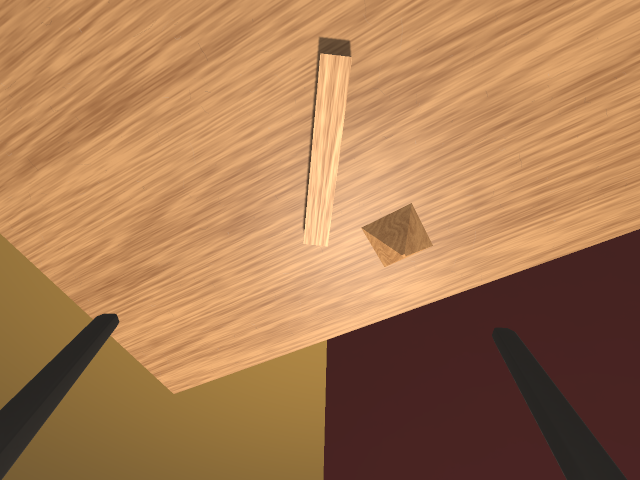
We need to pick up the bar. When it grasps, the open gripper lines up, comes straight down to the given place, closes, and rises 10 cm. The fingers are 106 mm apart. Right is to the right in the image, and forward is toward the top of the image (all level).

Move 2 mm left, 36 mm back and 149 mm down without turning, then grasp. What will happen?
It's held firmly, and lifts cleanly.
